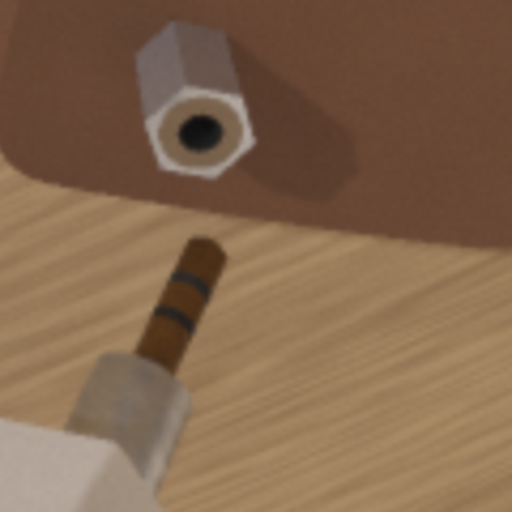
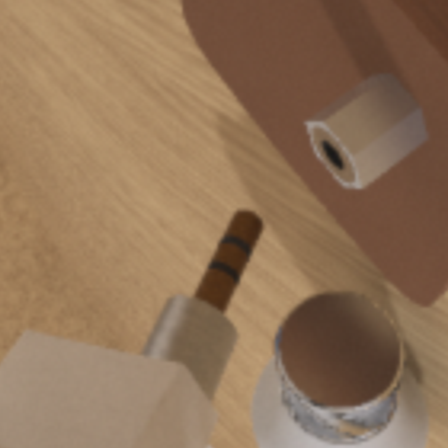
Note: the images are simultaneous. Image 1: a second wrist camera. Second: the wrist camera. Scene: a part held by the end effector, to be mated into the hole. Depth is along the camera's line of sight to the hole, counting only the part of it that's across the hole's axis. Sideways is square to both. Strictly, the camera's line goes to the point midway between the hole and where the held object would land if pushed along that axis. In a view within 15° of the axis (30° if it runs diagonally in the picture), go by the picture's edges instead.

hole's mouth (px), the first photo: (200, 133)
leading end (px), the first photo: (209, 247)
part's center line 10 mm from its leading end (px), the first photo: (163, 345)
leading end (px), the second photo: (250, 217)
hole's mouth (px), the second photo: (333, 155)
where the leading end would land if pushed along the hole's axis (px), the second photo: (339, 152)
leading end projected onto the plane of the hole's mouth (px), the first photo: (187, 150)
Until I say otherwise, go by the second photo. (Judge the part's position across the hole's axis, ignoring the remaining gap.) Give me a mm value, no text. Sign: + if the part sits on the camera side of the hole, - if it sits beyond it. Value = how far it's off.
2
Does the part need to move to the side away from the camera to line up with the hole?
Yes
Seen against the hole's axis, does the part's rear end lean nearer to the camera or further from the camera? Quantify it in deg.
nearer, 24.9 degrees
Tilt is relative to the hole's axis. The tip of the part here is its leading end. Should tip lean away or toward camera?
toward
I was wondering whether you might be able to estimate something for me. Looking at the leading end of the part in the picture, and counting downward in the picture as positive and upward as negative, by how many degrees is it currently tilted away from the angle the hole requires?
-20.9°
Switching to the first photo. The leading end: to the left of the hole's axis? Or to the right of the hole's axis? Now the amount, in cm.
left, 0.1 cm
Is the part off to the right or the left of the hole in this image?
The left
